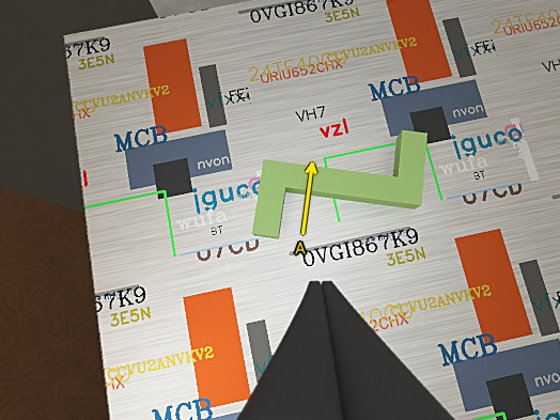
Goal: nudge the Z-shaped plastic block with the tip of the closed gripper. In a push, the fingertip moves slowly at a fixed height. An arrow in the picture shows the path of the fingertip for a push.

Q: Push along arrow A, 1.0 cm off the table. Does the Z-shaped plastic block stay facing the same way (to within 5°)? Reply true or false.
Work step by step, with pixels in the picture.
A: The push goes from (302, 233) to (312, 163).
In the picture, it goes mostly up.
The center of mass is at (340, 184).
The push's line passes left of the center of mass.
Pushing up, left of the center of mass, turns it clockwise.
Answer: false
